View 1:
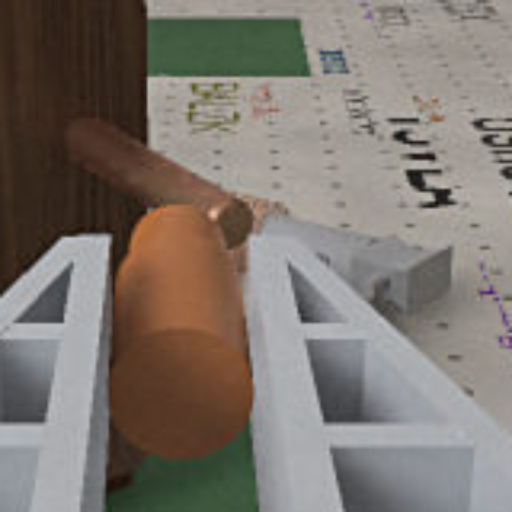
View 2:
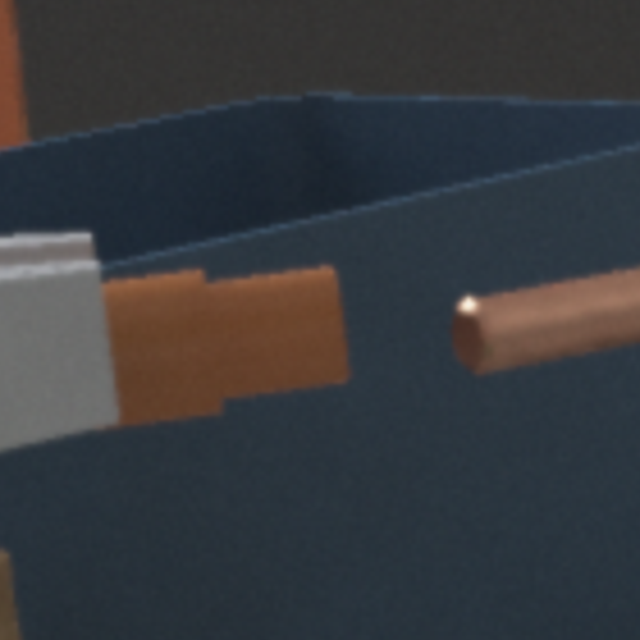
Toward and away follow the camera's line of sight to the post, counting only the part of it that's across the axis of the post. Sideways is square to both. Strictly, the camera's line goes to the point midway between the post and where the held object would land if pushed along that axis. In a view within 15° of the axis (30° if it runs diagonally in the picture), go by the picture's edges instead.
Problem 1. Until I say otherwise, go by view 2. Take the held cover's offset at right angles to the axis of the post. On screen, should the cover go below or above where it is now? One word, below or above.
below
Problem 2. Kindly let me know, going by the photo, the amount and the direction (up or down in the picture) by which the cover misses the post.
Up, 3.7 mm
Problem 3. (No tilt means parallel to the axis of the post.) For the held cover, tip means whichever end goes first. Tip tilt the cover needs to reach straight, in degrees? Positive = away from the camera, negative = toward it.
+26.3°
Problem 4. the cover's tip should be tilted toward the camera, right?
no
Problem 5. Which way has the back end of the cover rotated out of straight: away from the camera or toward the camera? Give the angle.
Away from the camera, 26.3°
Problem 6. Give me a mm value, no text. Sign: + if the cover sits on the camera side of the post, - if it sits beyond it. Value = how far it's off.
-11.2
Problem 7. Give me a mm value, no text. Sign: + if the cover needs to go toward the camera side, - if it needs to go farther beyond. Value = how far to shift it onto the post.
11.2
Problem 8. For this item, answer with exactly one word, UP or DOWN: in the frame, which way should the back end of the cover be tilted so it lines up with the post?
DOWN
